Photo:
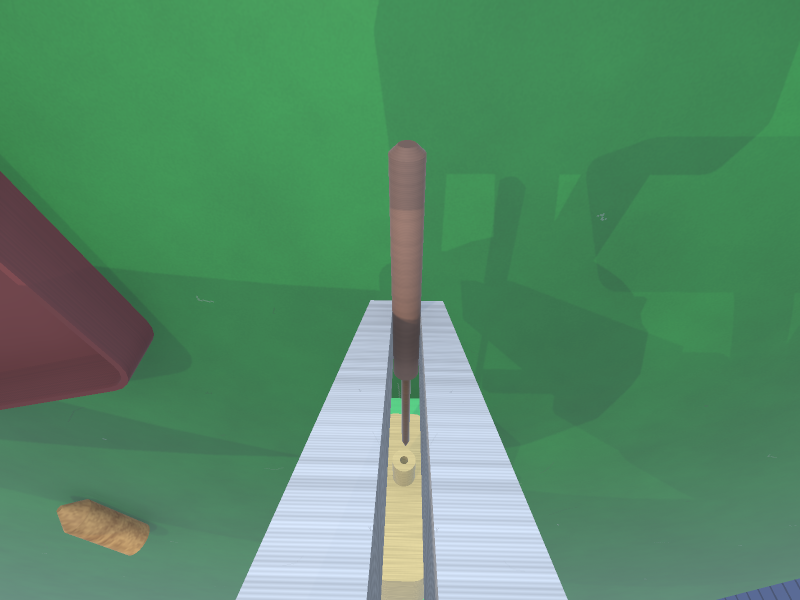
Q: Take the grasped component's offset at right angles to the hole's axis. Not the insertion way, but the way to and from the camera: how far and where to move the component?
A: 0.6 mm closer to the camera
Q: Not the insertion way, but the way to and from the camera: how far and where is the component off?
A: 0.6 mm too far from the camera
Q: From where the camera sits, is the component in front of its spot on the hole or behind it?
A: behind
